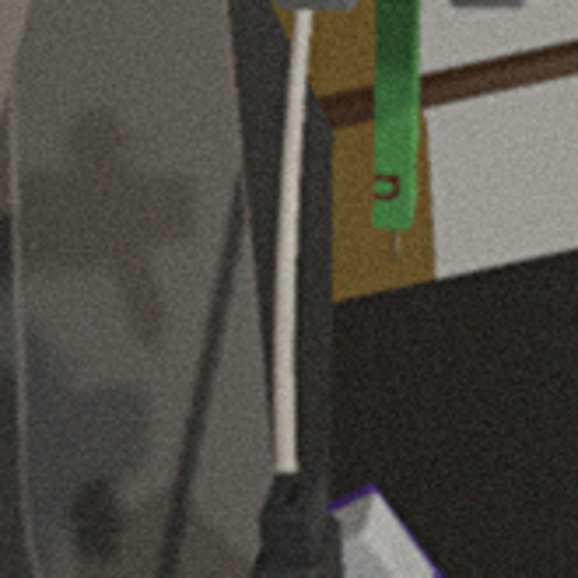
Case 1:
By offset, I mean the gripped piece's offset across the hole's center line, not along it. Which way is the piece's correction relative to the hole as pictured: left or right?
Left
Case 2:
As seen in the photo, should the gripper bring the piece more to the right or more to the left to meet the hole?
It should bring it more to the left.
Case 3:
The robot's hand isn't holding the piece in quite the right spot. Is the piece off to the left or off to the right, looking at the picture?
It's off to the right.
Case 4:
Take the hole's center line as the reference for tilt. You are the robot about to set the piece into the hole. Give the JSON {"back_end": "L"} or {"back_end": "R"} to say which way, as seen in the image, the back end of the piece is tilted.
{"back_end": "R"}
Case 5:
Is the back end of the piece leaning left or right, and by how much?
Right, 3°
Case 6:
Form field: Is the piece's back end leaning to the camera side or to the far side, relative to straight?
The back end leans 11° to the camera side.
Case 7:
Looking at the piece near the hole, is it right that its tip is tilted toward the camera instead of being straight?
No
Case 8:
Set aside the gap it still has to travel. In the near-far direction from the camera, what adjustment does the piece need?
Move it nearer the camera.
